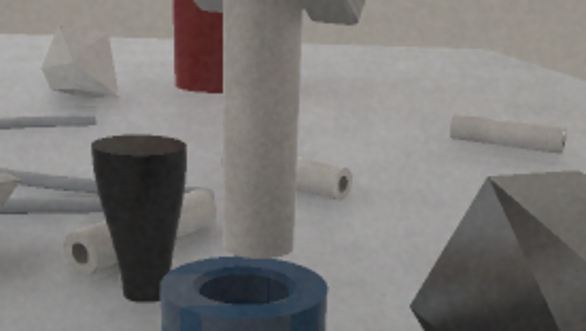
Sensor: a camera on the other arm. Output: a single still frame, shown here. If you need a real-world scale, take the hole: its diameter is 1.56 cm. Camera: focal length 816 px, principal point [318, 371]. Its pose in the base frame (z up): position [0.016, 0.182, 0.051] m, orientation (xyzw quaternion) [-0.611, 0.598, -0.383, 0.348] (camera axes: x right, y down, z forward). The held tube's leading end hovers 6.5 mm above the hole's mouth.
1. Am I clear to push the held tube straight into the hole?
No. Shift the held tube 2.3 mm left and 1.4 mm towards the camera. Then push it straight in.
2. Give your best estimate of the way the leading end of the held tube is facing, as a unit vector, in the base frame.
[0.00, 0.00, -1.00]
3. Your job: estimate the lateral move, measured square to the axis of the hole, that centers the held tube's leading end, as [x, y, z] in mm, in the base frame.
[-1.5, 2.2, 0.0]
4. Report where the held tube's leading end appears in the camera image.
[258, 246]
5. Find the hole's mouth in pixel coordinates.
[244, 284]
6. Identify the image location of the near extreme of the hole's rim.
[244, 302]
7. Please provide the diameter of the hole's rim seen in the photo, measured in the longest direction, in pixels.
90 px
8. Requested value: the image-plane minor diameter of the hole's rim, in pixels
33 px
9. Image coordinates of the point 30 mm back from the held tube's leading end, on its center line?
[261, 61]
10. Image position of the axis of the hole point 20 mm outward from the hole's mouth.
[245, 169]
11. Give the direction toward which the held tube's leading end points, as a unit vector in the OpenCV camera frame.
[-0.05, 0.88, 0.46]
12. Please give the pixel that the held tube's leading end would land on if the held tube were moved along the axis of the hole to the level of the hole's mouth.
[257, 282]
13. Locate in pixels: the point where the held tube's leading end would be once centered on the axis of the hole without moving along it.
[245, 249]
